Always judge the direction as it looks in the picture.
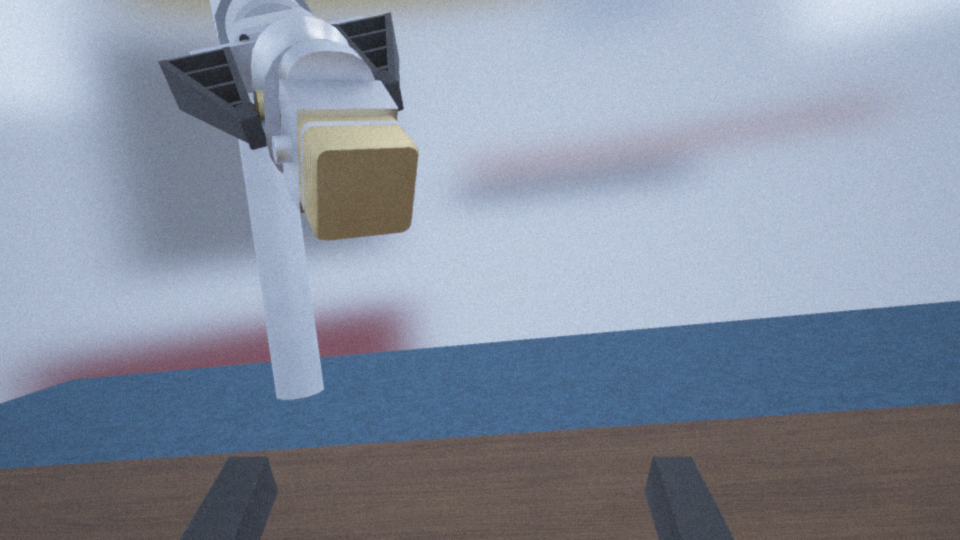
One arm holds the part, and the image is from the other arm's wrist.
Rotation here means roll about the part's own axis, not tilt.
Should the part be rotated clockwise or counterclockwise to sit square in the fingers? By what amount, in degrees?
counterclockwise, 14°
